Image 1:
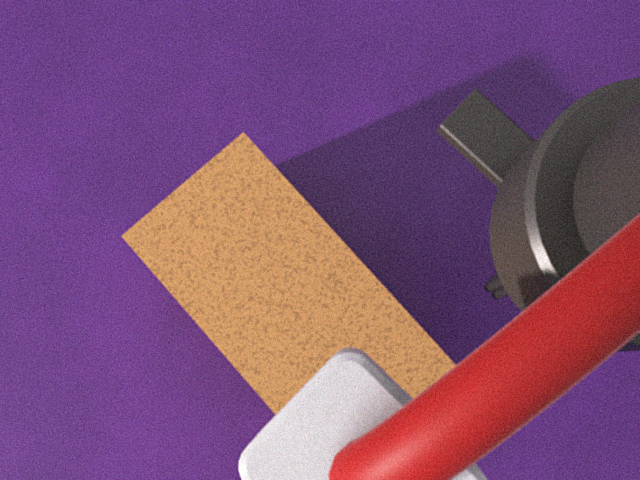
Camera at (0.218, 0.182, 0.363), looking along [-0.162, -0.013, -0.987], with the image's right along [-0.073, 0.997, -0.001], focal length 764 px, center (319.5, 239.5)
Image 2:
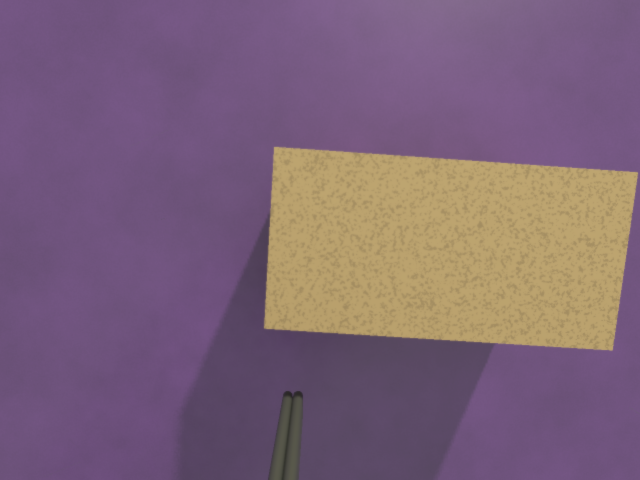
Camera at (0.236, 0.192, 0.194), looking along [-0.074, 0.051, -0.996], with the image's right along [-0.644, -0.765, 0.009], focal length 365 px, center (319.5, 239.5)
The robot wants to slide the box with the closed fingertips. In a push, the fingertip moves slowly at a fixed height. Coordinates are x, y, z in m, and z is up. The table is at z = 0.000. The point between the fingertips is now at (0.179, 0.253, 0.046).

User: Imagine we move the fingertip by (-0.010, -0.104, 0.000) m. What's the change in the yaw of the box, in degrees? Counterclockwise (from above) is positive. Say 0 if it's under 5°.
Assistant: 22
